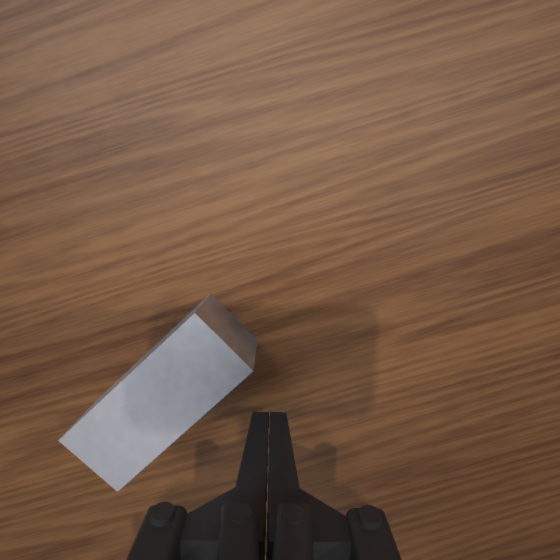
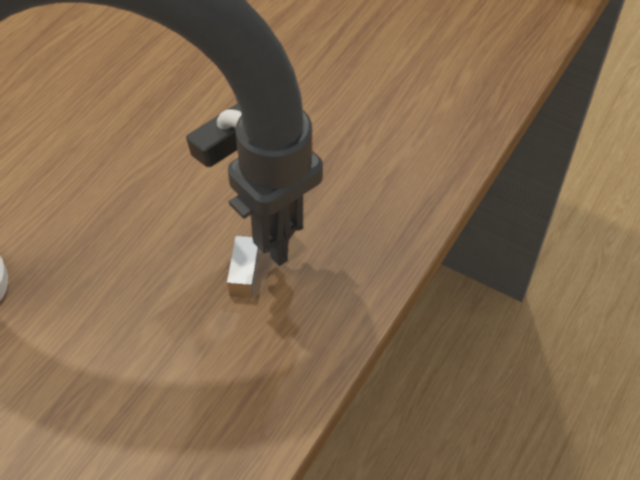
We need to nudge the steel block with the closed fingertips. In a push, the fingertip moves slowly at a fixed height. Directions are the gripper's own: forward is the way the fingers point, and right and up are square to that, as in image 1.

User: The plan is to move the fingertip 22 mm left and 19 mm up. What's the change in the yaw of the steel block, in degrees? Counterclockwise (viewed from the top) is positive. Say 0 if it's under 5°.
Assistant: 26

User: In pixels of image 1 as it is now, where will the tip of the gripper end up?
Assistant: (196, 375)

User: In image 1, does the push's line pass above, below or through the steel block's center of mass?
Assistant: Above it

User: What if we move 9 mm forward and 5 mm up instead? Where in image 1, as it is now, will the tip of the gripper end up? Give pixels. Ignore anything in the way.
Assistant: (269, 402)
